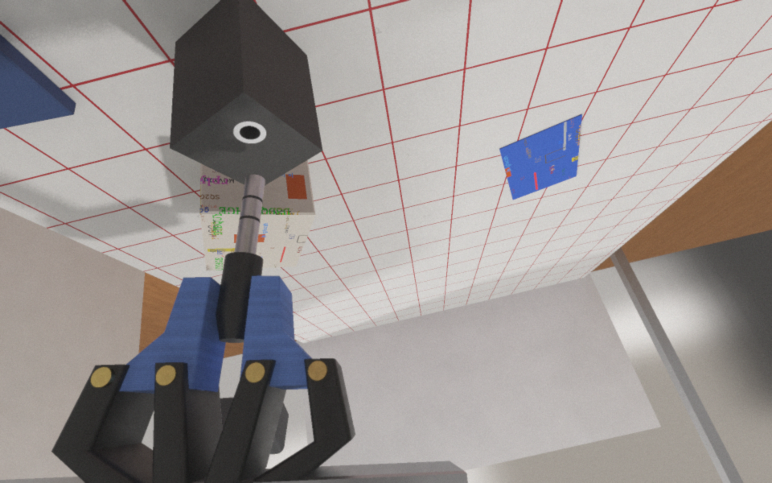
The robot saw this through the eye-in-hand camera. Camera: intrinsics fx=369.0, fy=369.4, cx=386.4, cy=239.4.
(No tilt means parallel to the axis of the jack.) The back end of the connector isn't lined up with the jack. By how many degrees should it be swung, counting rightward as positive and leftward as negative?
+9.3°

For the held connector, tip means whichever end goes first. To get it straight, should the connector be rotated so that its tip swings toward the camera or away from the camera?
Away from the camera

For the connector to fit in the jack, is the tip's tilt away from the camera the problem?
No

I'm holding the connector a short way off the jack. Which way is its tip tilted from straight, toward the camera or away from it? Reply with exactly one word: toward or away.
toward

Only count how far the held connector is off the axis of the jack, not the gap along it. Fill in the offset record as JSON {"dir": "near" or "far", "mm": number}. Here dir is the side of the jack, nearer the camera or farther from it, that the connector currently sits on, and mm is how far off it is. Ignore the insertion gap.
{"dir": "far", "mm": 9.0}

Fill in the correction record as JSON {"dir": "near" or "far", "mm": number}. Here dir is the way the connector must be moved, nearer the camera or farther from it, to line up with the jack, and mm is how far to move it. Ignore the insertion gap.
{"dir": "near", "mm": 9.0}

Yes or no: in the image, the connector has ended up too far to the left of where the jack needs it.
No
